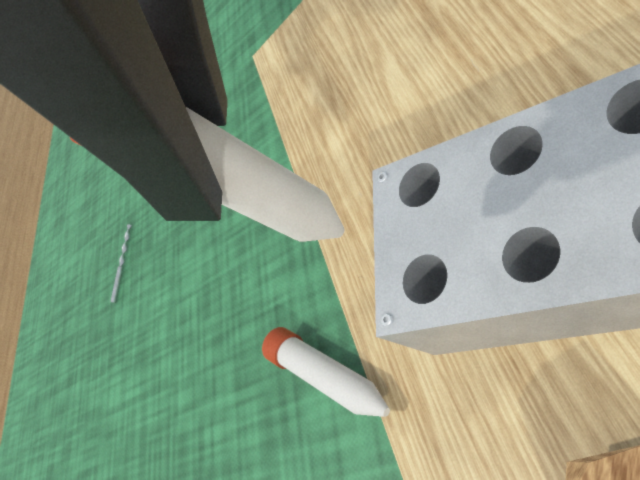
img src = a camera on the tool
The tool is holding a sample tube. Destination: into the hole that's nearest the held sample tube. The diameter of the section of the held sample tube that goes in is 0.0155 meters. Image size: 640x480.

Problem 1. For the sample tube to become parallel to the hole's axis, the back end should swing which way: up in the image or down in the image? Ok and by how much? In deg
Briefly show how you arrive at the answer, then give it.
Tip at x=339, y=231
30 mm back along its center line: x=268, y=192
If it were straight, that would be at x=264, y=194
The difference has a component of 2.7 px up in the image
At about 3.92 px/mm, that's 2.7 / 3.92 = 0.7 mm
Its back end leans asin(0.7 / 30) = 1° that way, so its tip points down in the image
Answer: Down, 1 deg
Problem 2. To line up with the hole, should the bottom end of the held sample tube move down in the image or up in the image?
Down
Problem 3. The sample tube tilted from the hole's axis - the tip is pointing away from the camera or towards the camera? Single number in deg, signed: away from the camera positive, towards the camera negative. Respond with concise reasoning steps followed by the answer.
If it were straight, the sample tube would be seen about 45° from end-on
It's seen about 43° from end-on
Its back end leans 45 - 43 = 2° towards the camera, so its tip points away from the camera
Answer: 2
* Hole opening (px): x=424, y=278
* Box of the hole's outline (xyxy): [402, 254, 447, 304]
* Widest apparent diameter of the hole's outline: 51 px
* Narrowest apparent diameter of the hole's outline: 43 px
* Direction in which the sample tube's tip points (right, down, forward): [0.63, 0.32, 0.71]
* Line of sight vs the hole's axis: 35 deg
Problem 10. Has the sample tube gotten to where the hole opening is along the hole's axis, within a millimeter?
No
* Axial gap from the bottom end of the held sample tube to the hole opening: 50.5 mm
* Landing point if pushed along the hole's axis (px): x=428, y=276
